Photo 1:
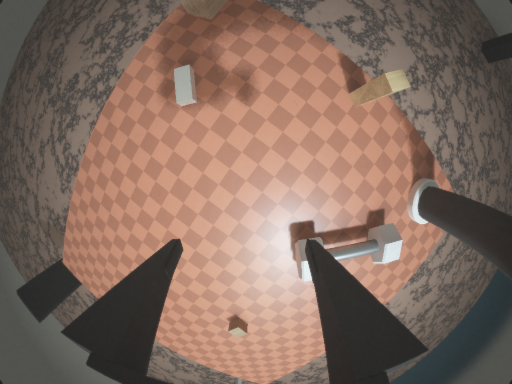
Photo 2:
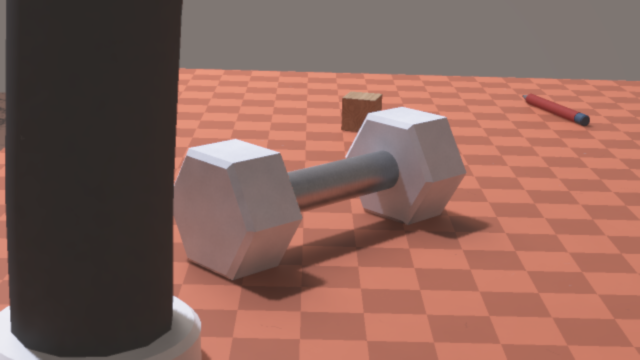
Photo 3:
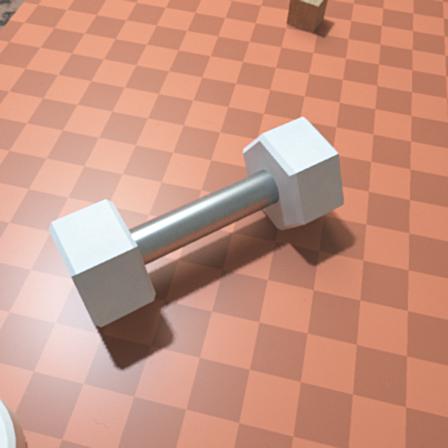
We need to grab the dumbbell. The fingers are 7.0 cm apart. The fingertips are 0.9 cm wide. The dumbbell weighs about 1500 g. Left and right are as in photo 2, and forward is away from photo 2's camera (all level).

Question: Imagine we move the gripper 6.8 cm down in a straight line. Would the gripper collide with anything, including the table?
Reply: No.
